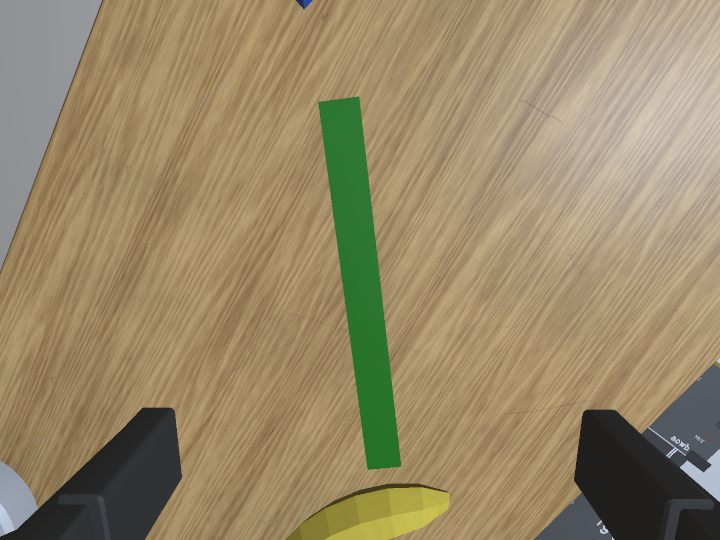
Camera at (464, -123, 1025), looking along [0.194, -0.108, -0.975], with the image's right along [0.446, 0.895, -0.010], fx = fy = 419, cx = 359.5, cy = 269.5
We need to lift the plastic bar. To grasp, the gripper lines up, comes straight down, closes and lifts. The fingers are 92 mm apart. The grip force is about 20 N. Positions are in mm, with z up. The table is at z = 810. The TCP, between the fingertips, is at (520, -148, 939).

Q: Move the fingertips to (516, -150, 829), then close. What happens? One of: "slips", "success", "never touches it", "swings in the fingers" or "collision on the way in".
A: never touches it

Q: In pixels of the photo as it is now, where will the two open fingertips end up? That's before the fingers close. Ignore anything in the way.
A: (268, 297) and (458, 298)

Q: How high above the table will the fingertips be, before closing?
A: 19 mm

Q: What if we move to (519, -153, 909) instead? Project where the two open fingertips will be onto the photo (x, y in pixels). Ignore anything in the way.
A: (203, 384) and (509, 385)

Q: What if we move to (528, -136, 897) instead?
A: (275, 369) and (555, 370)

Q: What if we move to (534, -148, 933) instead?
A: (215, 473) and (581, 475)
